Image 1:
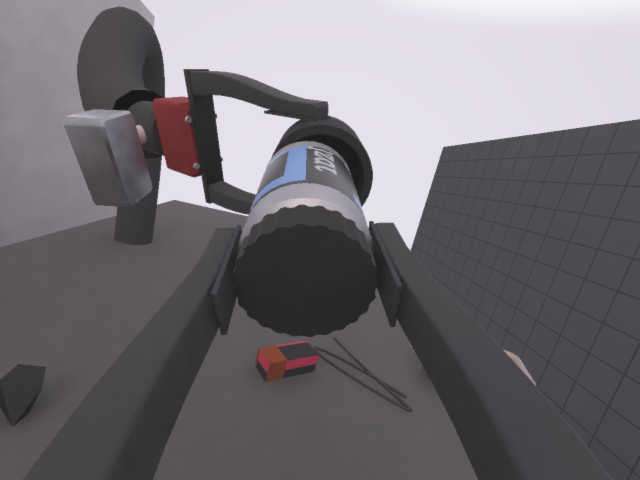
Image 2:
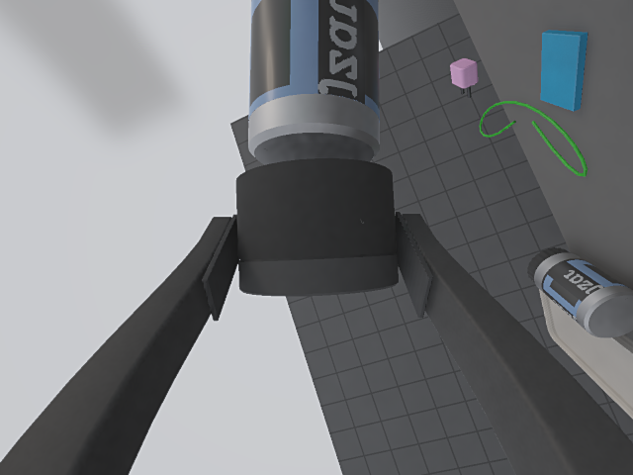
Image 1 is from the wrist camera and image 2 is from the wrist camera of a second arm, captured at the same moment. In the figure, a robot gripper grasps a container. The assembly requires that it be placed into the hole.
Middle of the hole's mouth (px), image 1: (320, 180)
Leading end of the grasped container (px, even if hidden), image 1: (307, 184)
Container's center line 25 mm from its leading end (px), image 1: (307, 205)
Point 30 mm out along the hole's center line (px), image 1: (320, 200)
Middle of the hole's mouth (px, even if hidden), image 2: (314, 182)
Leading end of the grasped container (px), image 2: (314, 157)
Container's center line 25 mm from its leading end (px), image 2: (314, 90)
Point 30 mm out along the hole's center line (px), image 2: (310, 105)
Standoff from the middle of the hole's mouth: 7.5 mm
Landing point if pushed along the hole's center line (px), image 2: (315, 177)
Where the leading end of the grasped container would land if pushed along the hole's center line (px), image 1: (308, 180)

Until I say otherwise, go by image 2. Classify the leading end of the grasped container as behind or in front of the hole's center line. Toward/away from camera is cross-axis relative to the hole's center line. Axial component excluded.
In front

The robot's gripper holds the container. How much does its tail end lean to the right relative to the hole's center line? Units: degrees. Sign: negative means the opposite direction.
+3

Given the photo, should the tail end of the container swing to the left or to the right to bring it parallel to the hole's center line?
Left

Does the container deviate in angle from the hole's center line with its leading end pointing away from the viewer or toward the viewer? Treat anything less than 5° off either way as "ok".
ok

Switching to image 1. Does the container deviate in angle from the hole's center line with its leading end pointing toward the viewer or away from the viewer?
Toward

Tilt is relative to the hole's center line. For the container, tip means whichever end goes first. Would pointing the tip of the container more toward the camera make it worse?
Yes

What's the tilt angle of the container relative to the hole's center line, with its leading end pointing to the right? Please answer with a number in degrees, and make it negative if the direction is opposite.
-1
